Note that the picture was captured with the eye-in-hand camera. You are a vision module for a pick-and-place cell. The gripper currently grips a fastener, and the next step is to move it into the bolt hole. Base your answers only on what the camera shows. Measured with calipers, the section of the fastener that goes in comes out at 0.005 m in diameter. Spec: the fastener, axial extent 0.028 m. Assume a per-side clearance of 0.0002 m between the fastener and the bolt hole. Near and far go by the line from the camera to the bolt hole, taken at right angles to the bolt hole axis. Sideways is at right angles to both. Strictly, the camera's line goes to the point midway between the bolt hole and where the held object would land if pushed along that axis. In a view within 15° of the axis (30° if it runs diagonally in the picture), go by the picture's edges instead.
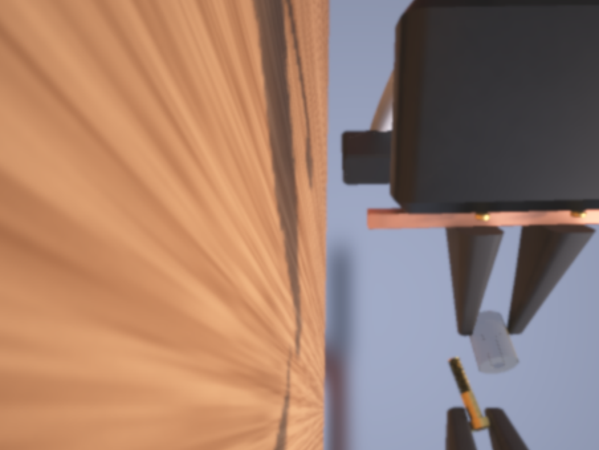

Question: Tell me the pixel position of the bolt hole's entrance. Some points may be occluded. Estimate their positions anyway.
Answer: (498, 365)
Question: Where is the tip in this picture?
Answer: (453, 359)
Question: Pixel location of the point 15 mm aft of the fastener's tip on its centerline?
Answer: (467, 395)
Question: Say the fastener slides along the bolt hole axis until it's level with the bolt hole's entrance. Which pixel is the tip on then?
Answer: (452, 353)
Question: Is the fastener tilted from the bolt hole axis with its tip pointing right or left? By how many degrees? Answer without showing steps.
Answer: 7 degrees left
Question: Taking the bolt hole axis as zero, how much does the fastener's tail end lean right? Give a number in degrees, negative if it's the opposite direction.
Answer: +7
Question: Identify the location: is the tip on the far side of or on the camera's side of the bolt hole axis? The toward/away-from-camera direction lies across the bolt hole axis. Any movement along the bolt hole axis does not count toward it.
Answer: camera's side
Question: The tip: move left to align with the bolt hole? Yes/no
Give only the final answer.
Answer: no
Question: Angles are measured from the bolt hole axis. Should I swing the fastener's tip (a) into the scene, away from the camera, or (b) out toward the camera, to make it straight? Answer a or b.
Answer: a
